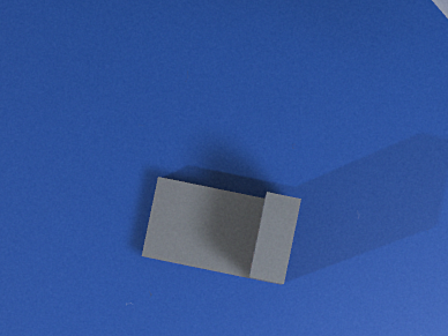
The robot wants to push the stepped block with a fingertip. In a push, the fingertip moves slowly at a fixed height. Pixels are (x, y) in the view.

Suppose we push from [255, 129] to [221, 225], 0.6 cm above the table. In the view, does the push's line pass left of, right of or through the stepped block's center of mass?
Left of it

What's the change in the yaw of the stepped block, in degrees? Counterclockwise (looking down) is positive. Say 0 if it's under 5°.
36
